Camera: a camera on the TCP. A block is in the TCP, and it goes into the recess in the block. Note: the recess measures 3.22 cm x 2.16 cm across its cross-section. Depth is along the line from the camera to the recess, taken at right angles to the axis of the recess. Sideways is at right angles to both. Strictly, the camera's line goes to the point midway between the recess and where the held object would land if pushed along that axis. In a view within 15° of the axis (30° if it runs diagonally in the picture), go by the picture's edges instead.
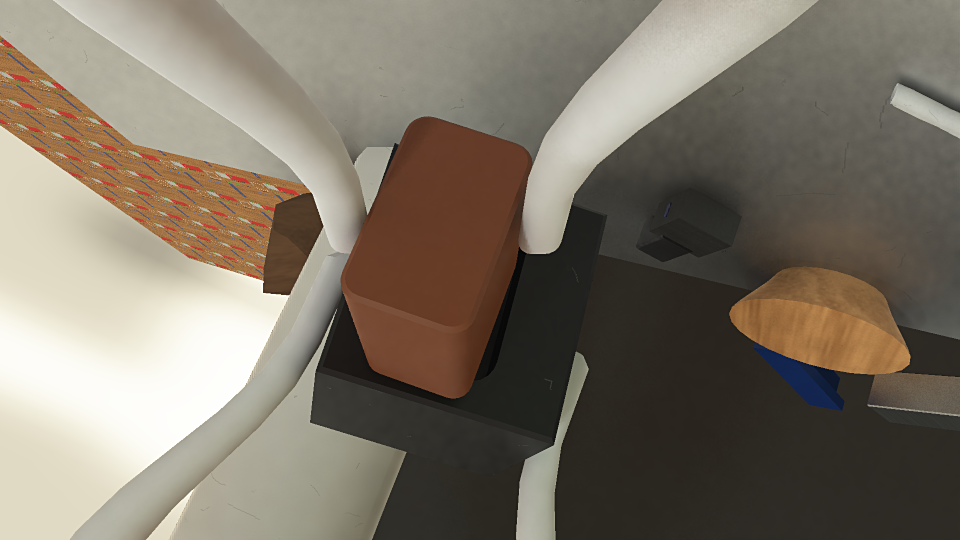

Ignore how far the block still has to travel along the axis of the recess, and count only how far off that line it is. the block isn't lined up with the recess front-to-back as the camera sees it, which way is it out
forward, toward the camera
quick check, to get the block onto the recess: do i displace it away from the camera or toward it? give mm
away from the camera, 5.8 mm
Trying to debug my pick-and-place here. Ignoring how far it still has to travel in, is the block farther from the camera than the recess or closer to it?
Closer
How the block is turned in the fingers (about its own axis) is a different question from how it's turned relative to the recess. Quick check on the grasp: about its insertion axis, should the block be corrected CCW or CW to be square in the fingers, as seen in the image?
CCW
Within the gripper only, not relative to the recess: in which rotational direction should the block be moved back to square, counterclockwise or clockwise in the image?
Counterclockwise
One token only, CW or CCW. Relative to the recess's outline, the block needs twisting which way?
CCW
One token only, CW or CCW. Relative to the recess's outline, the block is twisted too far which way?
CW
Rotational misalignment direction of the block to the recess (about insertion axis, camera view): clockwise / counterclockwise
clockwise
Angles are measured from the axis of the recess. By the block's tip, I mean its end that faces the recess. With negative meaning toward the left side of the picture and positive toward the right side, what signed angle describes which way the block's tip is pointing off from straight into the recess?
+10°
